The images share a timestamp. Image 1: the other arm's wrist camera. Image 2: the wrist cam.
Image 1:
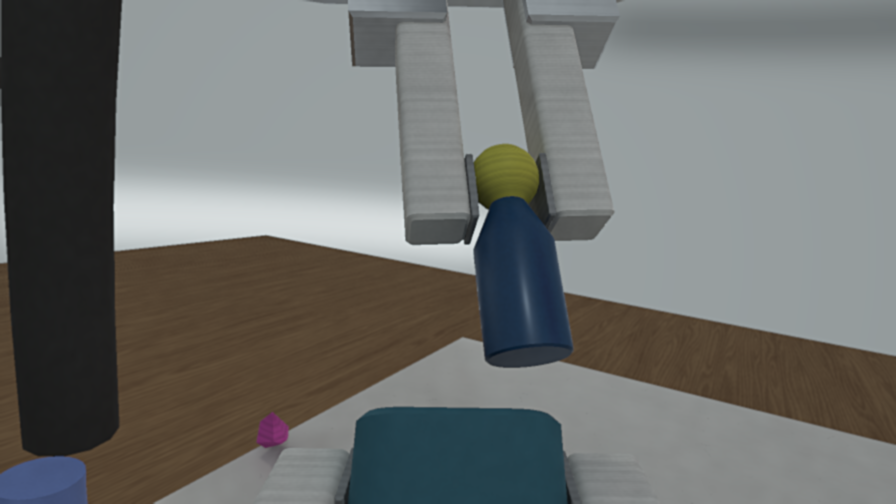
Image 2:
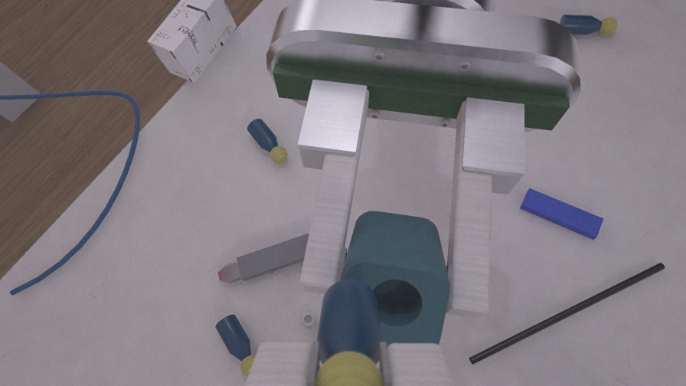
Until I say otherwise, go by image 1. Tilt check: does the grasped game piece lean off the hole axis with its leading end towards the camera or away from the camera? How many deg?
Away, 5.7°
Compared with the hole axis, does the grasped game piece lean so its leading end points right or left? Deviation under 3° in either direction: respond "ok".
Right
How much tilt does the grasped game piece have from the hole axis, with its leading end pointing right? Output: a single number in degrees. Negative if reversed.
5.3
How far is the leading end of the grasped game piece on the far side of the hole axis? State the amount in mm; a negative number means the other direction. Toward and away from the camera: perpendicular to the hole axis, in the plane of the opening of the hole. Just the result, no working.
-3.2
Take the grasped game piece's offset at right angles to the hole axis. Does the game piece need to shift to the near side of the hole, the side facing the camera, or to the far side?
far
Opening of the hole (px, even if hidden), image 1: (452, 425)
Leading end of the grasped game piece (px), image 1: (529, 357)
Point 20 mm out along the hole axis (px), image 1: (453, 326)
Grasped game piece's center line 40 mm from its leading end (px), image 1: (504, 179)
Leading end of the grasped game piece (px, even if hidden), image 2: (349, 304)
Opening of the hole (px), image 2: (395, 303)
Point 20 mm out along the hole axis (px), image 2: (394, 339)
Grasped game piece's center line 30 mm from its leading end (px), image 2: (349, 361)
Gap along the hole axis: 12.0 mm
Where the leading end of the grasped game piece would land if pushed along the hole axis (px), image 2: (353, 285)
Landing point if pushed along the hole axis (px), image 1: (532, 421)
